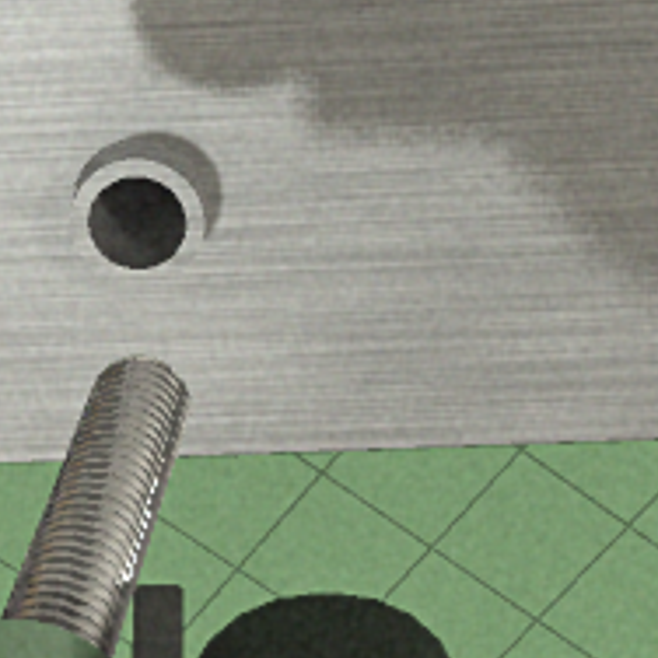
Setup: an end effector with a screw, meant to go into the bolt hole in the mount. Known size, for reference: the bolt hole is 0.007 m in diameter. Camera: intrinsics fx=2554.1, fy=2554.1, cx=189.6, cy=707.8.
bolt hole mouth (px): [137, 223]
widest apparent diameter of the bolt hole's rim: 99 px
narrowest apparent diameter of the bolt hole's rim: 92 px
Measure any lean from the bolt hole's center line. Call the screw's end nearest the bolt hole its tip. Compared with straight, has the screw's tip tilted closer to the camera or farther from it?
Closer to the camera.
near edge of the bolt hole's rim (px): [143, 177]
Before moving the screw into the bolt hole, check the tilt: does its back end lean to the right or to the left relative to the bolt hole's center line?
left
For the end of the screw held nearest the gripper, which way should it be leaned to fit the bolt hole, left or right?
right
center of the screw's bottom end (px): [142, 398]
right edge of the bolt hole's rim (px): [186, 230]
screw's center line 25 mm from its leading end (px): [58, 632]
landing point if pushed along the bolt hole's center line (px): [171, 164]
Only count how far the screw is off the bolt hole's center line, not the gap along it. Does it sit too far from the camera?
No.
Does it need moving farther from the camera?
Yes.
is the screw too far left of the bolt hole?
no
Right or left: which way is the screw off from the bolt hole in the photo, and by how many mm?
Right, 1.8 mm
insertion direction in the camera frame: [0.04, -0.55, 0.84]
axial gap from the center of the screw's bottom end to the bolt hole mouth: 36.8 mm
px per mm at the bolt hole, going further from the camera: 13.2
